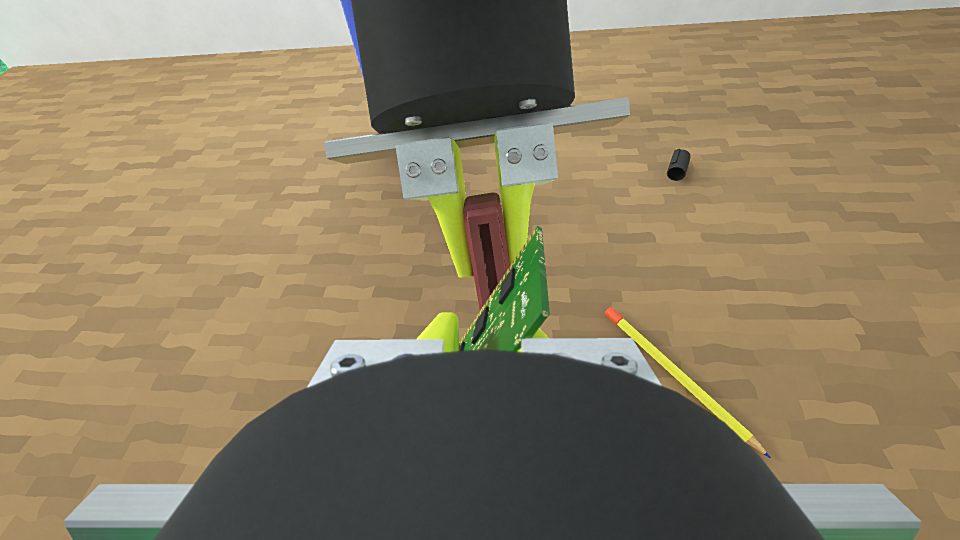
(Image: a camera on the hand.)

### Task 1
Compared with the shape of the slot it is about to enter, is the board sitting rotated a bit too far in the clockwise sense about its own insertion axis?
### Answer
Yes

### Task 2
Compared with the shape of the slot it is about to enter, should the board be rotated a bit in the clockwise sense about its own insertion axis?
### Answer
No

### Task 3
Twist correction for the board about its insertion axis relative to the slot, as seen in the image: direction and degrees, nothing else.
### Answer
counterclockwise 39°

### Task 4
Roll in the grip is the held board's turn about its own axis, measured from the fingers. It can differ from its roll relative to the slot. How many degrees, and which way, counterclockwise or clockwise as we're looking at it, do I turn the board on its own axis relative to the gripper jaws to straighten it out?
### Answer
30 degrees counterclockwise

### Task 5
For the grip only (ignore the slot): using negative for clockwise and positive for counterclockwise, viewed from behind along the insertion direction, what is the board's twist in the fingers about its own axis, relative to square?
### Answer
-30°

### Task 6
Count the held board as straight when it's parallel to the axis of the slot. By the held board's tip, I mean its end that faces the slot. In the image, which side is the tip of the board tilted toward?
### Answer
Right

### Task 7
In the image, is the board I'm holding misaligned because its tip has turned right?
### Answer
Yes

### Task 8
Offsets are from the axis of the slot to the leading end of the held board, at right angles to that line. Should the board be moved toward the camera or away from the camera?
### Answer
away from the camera

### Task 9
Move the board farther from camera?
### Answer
Yes

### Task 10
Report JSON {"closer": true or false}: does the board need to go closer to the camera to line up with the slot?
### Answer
{"closer": false}
